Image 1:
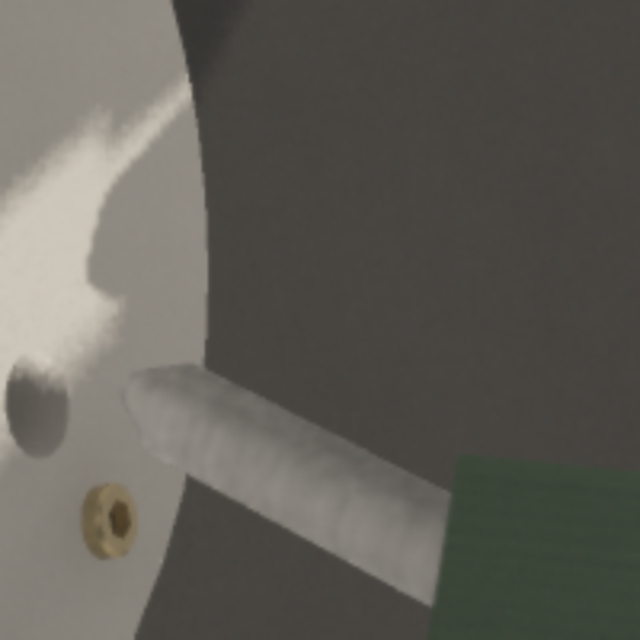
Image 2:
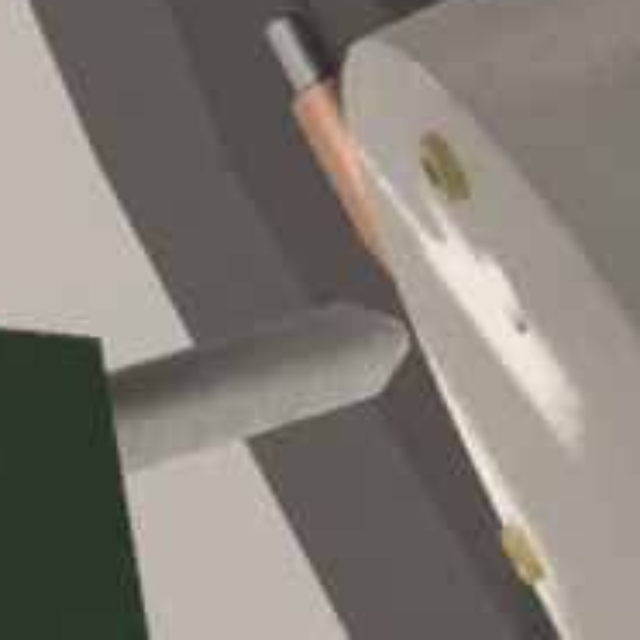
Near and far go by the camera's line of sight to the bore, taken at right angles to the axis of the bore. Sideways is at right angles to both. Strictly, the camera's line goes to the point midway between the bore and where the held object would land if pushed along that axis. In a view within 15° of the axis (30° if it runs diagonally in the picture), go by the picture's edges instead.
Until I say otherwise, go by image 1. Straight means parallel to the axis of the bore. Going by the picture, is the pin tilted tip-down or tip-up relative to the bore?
tip-up

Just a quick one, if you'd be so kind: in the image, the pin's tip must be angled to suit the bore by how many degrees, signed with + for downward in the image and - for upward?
+30°

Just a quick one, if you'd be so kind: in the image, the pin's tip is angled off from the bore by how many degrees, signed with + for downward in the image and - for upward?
-30°

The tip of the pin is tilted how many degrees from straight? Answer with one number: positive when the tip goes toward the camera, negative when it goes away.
-4°
